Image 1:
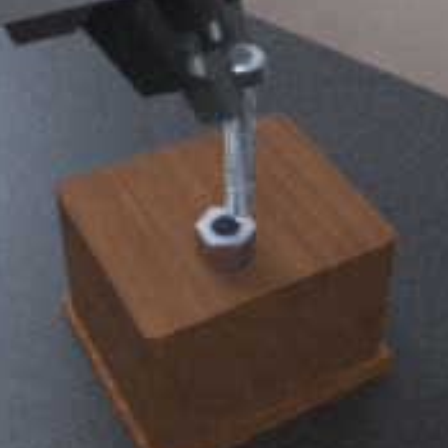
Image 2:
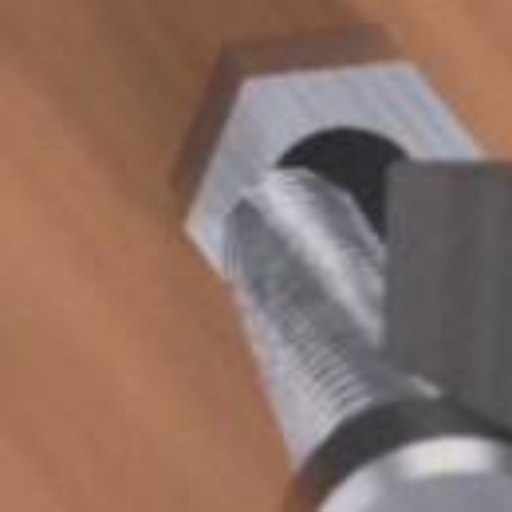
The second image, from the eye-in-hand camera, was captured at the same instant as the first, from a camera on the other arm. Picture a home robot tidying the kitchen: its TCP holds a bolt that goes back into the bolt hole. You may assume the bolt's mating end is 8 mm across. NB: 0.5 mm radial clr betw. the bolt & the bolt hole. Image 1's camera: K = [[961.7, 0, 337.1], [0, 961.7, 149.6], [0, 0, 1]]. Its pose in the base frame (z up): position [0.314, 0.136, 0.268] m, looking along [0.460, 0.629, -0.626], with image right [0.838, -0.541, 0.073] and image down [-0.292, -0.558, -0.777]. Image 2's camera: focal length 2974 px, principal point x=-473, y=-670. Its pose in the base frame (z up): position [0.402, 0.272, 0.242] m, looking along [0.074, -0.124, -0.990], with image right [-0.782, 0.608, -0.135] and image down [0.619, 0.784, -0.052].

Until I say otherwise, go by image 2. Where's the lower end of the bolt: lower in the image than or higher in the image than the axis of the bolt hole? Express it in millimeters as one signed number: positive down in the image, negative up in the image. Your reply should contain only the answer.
0.3
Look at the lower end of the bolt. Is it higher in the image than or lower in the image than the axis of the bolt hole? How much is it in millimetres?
lower, 0.3 mm
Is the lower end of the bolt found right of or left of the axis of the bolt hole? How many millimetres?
left, 3.7 mm
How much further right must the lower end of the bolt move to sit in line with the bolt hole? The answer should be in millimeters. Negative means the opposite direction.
3.7
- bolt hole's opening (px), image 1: x=225, y=225
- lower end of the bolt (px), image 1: x=238, y=210
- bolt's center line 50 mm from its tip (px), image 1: x=240, y=64
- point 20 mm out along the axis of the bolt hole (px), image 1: x=225, y=173
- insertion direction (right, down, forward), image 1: [-0.07, 0.78, 0.63]
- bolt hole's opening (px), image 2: x=348, y=211
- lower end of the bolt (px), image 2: x=292, y=243
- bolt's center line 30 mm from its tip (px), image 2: x=377, y=422
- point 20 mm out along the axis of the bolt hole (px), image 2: x=406, y=312
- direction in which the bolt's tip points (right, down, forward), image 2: [0.13, 0.05, 0.99]
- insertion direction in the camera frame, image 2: [0.13, 0.05, 0.99]
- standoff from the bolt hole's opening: 6.3 mm
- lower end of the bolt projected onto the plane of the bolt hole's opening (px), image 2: x=278, y=214
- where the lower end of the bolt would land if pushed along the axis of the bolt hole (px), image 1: x=238, y=226
